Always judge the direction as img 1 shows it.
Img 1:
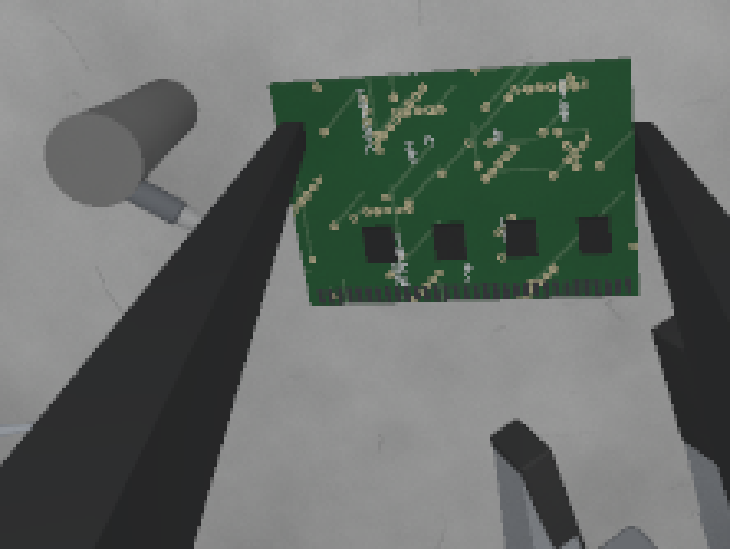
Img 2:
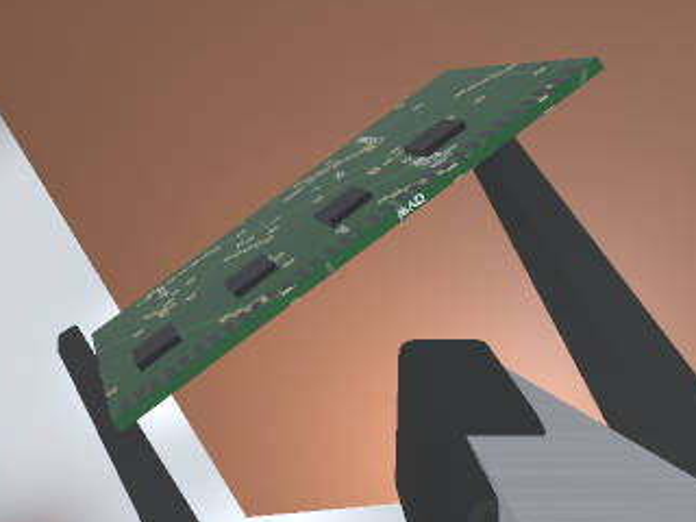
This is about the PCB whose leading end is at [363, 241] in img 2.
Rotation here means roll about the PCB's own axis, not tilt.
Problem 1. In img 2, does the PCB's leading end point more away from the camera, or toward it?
Toward
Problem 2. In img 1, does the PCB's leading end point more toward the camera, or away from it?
Away
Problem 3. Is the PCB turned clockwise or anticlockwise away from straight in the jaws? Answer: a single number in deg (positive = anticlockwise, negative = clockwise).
-6
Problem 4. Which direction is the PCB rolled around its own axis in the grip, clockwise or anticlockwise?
Clockwise
